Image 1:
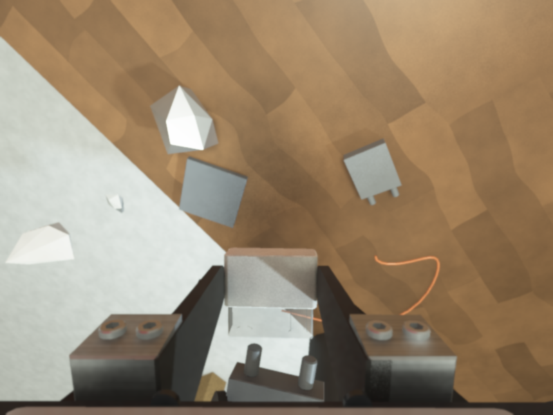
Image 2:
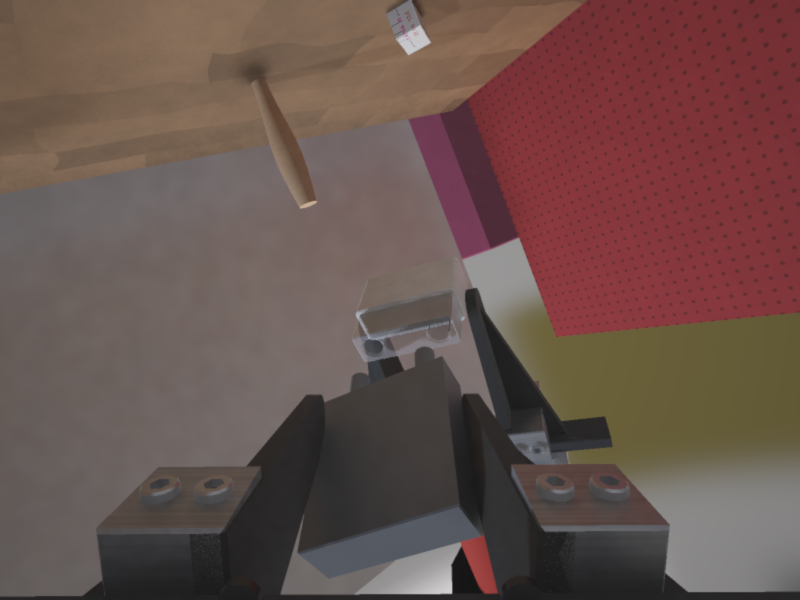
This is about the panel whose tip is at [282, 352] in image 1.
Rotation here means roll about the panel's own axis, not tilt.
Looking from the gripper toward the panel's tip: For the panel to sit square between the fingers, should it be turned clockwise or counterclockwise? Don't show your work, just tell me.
clockwise

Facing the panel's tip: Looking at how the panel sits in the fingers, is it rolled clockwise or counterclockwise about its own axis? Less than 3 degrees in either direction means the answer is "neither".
clockwise

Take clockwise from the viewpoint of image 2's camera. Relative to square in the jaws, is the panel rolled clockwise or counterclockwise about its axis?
counterclockwise

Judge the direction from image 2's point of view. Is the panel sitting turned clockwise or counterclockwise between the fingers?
counterclockwise

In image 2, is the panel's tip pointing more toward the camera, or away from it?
away
